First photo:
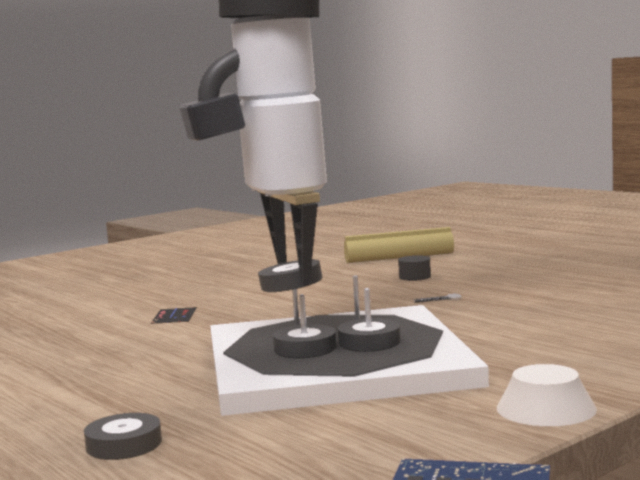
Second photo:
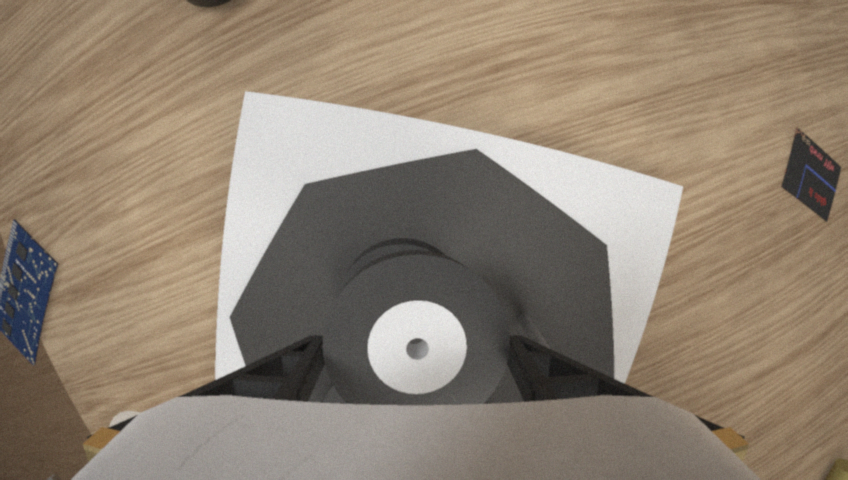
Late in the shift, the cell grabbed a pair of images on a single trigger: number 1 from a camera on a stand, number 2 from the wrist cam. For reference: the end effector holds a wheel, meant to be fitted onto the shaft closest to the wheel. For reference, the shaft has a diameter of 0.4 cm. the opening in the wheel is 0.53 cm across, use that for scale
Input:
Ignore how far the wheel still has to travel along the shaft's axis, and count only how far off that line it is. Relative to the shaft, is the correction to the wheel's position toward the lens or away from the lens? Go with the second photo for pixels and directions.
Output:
Away from the lens

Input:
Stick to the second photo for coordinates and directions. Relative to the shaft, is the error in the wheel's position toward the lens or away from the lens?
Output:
Toward the lens

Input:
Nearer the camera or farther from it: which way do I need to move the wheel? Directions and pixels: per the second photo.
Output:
Farther from it.

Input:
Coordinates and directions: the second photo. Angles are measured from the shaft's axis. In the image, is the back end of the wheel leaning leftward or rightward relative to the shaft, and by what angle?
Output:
Rightward, 3.0°

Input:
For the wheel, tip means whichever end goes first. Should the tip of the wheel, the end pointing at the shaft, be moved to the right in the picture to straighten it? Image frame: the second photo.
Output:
Yes

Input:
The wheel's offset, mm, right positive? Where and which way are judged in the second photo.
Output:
4 mm

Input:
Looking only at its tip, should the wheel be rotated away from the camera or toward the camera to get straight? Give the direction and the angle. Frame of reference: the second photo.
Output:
Toward the camera, 6.7°
